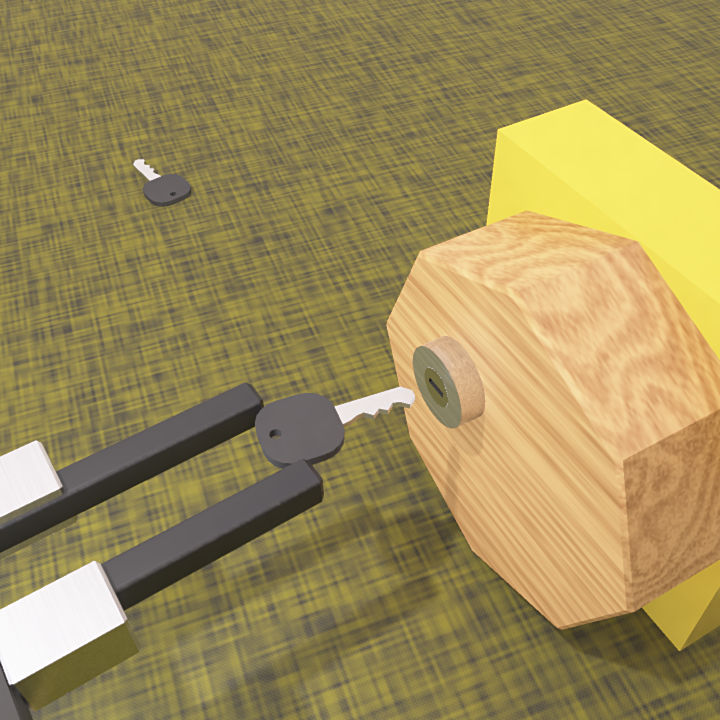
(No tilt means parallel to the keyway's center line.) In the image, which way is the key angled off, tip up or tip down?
Tip down

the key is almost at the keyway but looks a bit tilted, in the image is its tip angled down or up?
its tip is angled down.

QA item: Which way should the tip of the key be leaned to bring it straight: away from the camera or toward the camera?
The tip should be leaned 4.3° away from the camera.

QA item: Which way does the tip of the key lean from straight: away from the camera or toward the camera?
The tip leans 4.3° toward the camera.

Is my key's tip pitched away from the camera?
No.

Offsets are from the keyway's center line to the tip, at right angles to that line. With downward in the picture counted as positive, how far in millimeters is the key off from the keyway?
-1 mm

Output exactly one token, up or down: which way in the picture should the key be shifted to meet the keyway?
down
